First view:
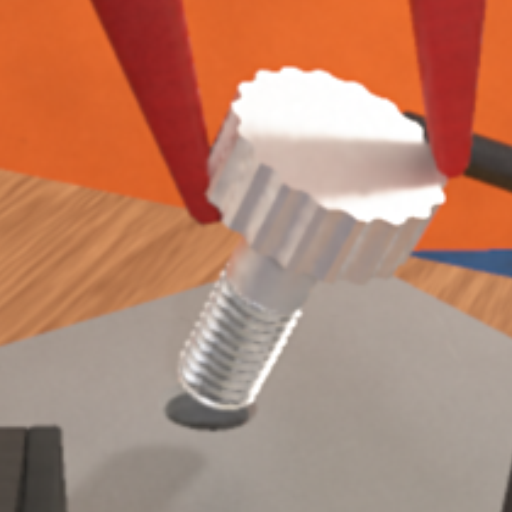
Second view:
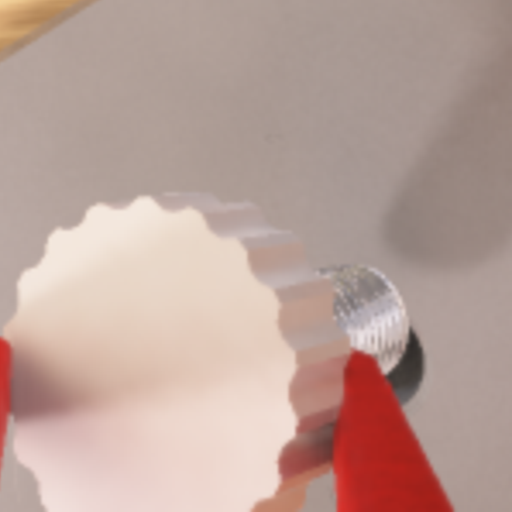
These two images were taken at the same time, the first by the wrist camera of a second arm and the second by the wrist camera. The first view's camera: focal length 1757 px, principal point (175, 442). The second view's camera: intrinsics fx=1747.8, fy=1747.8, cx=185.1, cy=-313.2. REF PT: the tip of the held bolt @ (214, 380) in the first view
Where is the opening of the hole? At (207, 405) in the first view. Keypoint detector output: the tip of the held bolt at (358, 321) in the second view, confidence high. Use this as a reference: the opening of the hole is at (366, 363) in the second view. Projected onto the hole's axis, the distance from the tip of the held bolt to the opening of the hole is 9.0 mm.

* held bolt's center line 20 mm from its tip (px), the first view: (268, 279)
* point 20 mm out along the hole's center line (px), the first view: (216, 282)
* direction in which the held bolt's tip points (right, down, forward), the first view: [-0.35, 0.65, 0.68]
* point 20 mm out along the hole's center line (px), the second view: (337, 454)
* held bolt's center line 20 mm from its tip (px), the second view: (271, 344)
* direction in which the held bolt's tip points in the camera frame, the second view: [0.49, 0.20, 0.85]
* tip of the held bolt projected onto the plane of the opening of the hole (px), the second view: (370, 286)
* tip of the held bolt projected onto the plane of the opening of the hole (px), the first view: (210, 435)

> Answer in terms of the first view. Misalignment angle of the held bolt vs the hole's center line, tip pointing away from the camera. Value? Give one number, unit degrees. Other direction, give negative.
14

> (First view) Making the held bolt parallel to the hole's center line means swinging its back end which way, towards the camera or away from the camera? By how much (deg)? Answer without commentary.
14° away

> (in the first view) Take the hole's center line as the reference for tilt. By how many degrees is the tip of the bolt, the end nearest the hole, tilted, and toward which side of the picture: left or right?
18° to the left

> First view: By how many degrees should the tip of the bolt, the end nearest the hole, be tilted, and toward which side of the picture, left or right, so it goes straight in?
18° to the right

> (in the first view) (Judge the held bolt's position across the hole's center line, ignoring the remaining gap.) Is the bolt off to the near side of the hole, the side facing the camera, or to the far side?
near

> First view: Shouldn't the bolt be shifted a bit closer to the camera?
No
